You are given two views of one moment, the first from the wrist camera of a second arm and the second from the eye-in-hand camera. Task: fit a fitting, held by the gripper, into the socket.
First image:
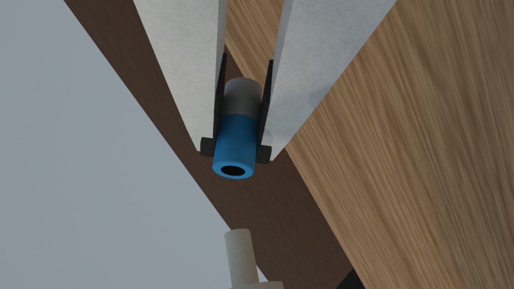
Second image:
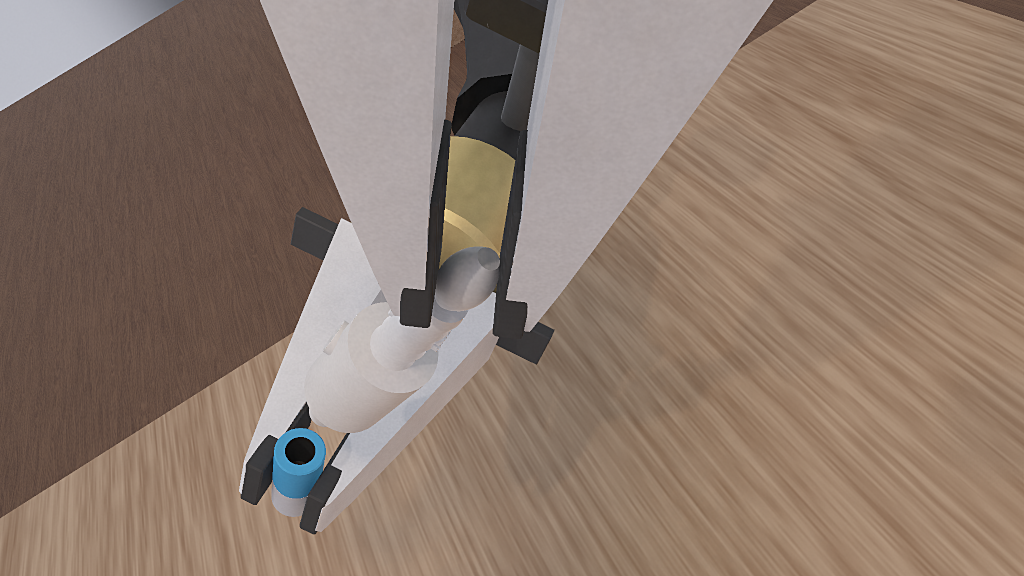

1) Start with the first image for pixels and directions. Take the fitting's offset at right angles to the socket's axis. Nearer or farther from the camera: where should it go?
farther

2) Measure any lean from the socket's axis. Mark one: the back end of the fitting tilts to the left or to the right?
right

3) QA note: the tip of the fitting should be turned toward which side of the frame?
Right

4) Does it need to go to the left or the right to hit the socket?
left

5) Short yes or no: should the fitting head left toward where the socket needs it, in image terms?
Yes

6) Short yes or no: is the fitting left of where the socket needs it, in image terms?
No
